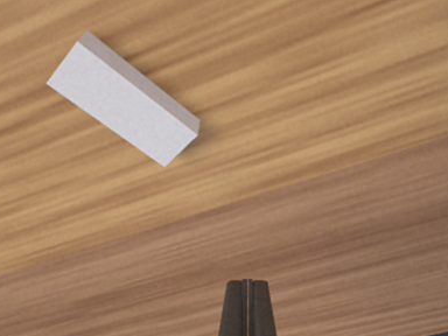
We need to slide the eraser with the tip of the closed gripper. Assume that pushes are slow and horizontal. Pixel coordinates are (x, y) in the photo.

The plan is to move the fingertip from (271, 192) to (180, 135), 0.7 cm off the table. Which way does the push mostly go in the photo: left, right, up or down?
left

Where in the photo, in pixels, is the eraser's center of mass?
(128, 103)

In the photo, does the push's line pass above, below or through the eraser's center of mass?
Through it

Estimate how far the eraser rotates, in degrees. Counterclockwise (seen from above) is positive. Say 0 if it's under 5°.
0
